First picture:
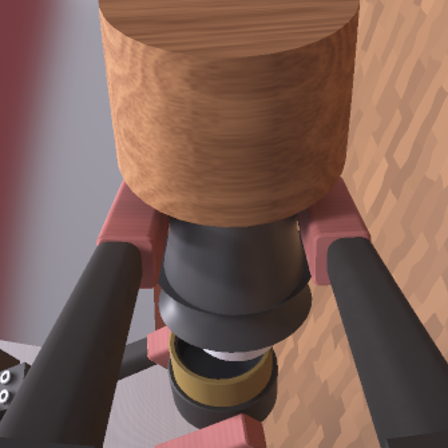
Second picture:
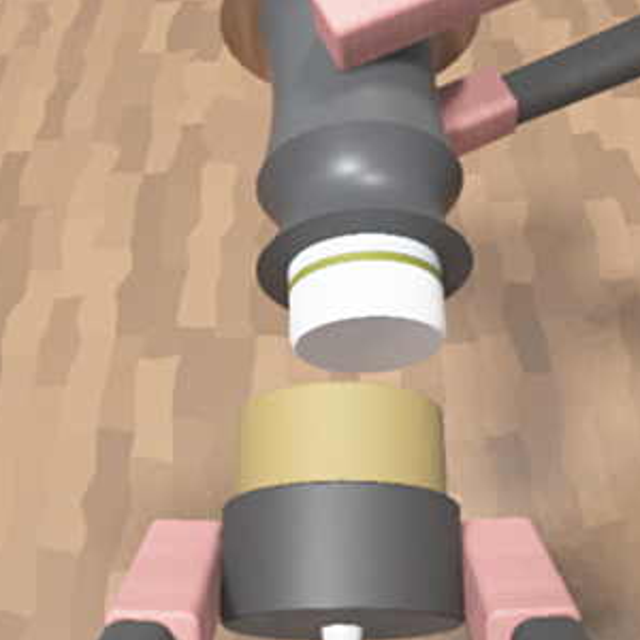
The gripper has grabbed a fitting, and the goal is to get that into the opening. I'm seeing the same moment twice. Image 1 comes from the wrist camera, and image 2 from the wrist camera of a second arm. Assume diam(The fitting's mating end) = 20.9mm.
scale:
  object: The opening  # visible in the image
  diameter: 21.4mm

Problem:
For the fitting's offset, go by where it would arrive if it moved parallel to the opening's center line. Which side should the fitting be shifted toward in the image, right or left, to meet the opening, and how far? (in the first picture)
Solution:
Left, 4 mm
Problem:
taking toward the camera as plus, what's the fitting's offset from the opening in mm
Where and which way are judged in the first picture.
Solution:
+4 mm
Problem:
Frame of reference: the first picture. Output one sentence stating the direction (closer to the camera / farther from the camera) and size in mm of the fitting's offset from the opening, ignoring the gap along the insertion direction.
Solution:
The fitting is 4 mm closer to the camera.
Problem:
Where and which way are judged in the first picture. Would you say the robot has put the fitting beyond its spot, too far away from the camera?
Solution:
No
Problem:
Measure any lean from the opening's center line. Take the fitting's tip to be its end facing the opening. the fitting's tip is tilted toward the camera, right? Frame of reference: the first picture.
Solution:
yes
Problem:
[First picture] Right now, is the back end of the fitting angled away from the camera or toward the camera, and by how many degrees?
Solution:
Away from the camera, 2 degrees
